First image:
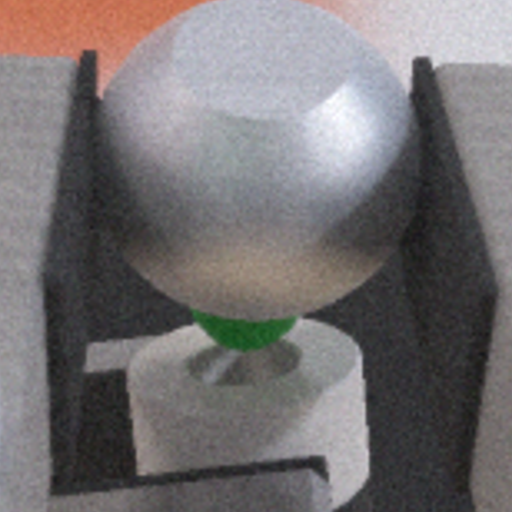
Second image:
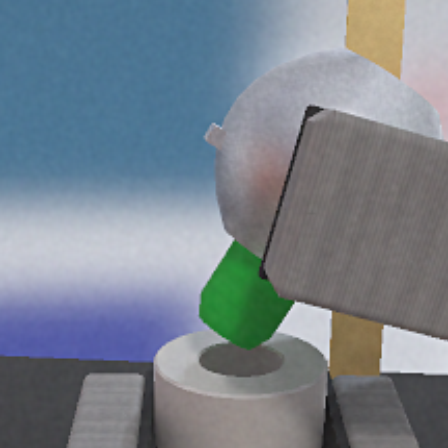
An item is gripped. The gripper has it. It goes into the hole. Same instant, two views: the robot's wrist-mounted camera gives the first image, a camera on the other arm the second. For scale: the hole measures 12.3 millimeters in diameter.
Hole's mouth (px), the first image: (243,359)
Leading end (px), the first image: (244,316)
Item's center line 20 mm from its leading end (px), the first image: (252,198)
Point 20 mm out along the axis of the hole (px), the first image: (226,184)
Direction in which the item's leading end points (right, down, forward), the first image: [0.00, 0.67, 0.74]
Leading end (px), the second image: (225,331)
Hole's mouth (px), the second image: (240,358)
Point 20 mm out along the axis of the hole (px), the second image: (244,223)
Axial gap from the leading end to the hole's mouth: 4 mm
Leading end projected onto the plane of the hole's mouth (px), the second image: (224,357)
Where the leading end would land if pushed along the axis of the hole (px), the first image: (247,350)

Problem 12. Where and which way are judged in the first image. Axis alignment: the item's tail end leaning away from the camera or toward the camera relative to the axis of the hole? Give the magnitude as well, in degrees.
32.2° toward

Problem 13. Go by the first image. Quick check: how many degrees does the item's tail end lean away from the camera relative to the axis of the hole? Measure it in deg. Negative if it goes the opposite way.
-32.2

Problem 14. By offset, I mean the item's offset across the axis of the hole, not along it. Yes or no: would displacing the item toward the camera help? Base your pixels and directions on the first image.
Yes

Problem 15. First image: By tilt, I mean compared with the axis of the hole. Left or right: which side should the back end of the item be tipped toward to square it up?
Left

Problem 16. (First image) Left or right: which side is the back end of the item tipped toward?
Right
